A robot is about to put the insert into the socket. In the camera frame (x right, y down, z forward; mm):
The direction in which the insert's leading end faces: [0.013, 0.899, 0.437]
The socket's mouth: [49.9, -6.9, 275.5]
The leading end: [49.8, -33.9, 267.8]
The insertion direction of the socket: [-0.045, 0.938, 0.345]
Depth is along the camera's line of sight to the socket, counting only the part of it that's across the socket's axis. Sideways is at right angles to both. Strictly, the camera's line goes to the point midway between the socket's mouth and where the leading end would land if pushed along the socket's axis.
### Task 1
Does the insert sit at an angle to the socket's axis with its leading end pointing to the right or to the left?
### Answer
right

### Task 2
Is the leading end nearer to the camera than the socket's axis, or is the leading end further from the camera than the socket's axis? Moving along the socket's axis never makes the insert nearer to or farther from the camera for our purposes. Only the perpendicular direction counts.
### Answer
further

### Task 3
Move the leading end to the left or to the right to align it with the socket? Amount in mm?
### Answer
right, 1.8 mm

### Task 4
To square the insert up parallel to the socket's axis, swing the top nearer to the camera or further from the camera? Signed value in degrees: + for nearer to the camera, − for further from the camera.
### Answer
-6
